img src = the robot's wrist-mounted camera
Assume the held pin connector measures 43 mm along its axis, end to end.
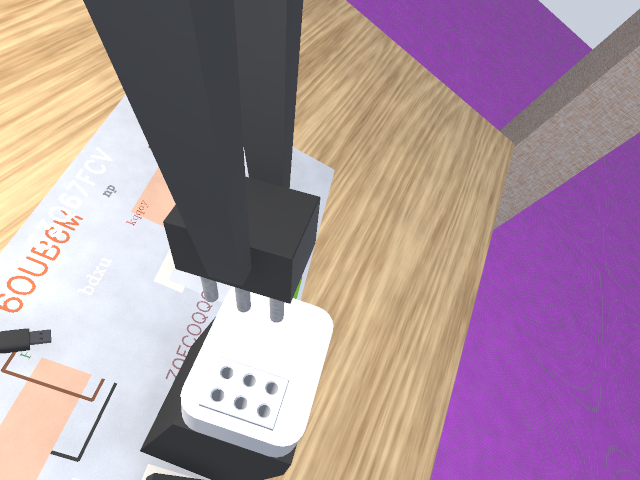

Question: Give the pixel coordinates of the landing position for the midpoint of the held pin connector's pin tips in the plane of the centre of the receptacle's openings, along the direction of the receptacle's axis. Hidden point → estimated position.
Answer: (234, 381)
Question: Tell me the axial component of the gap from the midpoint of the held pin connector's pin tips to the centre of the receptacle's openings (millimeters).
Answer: 88 mm
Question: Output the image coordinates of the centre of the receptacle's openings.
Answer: (245, 391)
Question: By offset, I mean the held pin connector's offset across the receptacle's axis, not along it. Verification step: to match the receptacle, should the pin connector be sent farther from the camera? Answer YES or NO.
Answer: NO
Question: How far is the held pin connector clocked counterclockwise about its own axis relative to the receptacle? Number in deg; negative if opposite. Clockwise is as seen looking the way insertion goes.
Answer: -2
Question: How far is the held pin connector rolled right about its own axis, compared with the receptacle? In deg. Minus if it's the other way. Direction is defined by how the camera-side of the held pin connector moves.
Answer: -2
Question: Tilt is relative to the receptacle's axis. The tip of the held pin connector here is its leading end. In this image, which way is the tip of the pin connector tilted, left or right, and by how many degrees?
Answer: Right, 8 degrees
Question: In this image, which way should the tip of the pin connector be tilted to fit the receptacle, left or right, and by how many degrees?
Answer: Left, 8 degrees
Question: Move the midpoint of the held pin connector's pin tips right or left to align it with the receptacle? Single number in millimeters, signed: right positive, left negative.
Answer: 7
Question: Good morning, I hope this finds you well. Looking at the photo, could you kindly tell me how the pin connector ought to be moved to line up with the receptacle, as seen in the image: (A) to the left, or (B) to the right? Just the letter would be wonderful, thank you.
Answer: B
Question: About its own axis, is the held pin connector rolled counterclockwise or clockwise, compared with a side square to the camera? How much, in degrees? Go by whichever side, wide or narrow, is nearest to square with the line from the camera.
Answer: Clockwise, 25 degrees
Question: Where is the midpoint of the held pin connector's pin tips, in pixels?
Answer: (250, 292)
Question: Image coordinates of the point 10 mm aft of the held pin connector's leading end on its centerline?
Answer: (249, 276)
